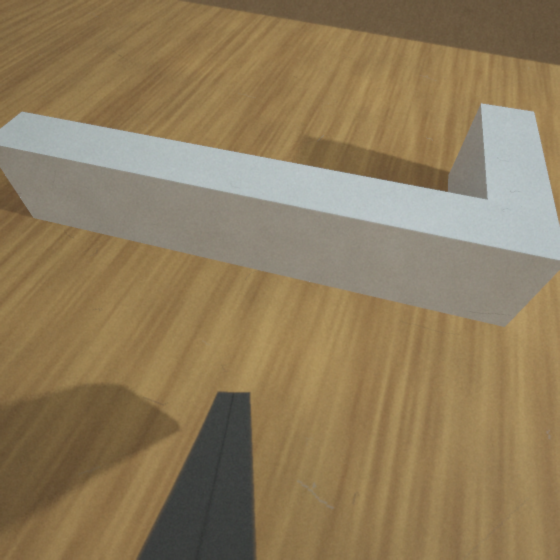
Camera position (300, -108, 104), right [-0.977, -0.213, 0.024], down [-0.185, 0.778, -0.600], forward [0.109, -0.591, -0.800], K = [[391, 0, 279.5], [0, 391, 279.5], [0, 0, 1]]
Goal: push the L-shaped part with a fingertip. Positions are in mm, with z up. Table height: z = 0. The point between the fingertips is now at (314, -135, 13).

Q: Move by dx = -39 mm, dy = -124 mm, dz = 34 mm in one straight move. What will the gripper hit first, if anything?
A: The L-shaped part

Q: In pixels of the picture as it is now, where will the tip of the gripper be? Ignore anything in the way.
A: (442, 44)
